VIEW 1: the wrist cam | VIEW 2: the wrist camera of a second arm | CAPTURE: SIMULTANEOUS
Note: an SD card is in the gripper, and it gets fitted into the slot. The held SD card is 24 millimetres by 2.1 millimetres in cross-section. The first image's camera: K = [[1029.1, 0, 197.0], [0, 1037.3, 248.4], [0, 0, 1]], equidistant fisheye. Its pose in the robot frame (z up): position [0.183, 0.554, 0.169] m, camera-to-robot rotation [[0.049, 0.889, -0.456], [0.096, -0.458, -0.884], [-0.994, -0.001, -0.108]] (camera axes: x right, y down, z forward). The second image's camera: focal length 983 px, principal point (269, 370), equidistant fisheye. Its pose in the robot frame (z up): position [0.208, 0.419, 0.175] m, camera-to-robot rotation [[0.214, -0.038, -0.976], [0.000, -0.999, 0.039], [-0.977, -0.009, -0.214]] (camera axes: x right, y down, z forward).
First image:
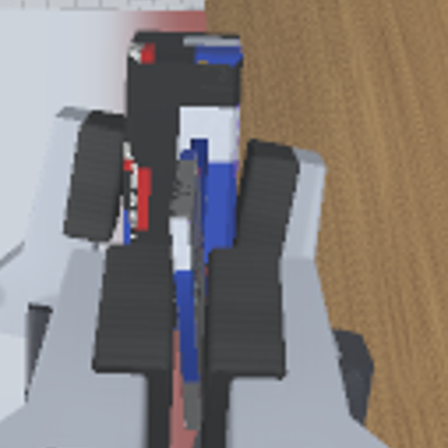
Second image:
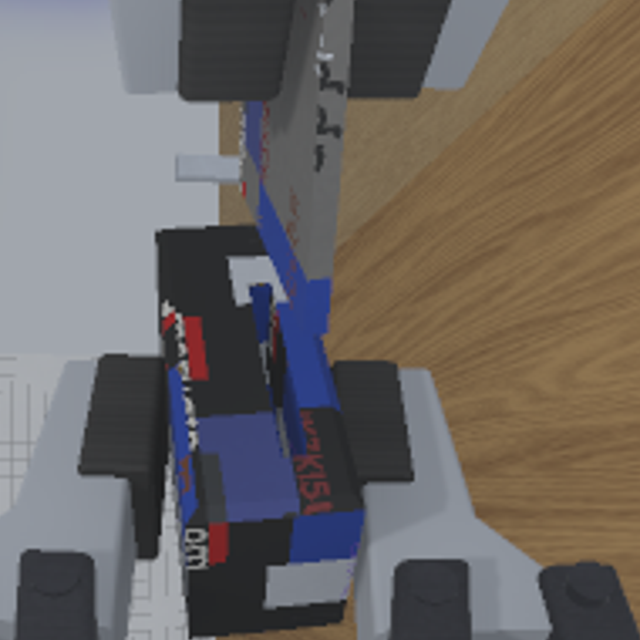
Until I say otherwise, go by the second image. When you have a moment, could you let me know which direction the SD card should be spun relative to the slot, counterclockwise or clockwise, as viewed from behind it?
Clockwise
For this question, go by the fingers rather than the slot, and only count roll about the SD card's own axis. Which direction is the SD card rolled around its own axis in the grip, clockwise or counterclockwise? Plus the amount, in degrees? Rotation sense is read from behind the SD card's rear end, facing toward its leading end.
counterclockwise, 6°
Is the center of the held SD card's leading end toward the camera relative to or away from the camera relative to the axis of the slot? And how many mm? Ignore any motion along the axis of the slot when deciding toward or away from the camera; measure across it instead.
away, 1.8 mm
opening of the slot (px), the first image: (196, 221)
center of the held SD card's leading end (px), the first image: (195, 237)
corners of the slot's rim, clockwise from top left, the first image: (190, 138), (208, 139), (201, 299), (184, 298)
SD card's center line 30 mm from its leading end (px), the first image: (187, 321)
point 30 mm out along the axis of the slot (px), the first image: (193, 302)
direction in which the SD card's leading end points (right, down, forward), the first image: [0.02, -0.30, 0.95]
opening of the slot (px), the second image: (275, 362)
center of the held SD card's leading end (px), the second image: (279, 254)
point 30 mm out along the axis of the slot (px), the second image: (295, 100)
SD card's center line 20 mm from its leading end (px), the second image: (287, 59)
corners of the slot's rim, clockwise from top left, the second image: (247, 284), (271, 282), (309, 455), (281, 457)
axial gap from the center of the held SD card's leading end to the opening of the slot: 12.4 mm
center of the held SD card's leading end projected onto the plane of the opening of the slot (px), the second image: (272, 349)
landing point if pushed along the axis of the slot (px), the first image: (196, 208)
